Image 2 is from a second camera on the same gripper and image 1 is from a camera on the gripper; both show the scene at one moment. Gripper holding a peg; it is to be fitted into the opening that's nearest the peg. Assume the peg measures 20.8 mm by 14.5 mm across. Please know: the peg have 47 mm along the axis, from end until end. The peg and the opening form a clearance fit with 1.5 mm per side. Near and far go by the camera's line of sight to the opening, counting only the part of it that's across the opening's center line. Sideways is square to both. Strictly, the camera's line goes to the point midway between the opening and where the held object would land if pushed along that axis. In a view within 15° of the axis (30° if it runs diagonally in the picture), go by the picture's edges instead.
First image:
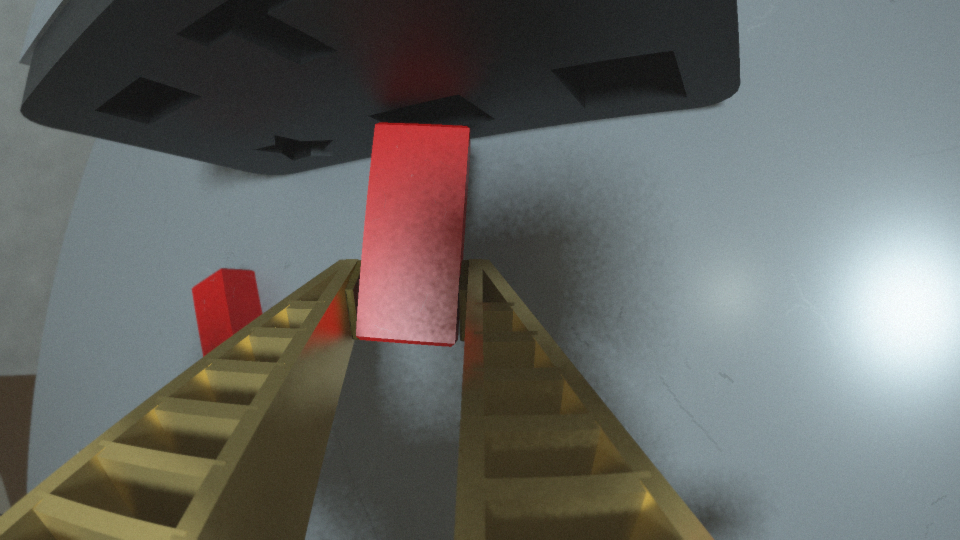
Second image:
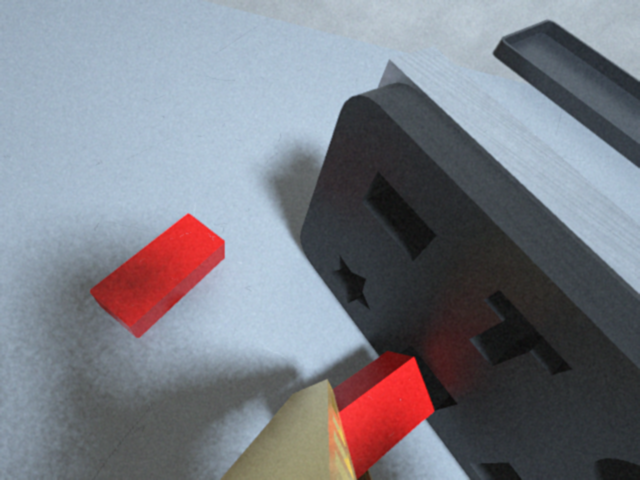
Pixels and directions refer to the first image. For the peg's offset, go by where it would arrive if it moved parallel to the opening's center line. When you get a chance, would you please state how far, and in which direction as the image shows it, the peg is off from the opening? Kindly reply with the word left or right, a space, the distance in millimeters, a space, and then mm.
left 1.5 mm
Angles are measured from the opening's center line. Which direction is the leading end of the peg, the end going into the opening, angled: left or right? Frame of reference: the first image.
right
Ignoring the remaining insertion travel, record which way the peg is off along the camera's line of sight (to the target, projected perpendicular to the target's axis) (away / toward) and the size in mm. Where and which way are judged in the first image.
Away, 2.4 mm
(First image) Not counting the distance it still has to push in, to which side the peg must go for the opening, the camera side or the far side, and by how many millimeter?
To the camera side, 2.4 mm.
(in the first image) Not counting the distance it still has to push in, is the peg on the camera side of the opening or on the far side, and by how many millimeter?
On the far side, 2.4 mm.
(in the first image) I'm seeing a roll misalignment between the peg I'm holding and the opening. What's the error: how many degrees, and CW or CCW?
27° CW
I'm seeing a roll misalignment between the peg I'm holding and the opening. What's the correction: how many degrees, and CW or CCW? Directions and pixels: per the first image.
27° CCW
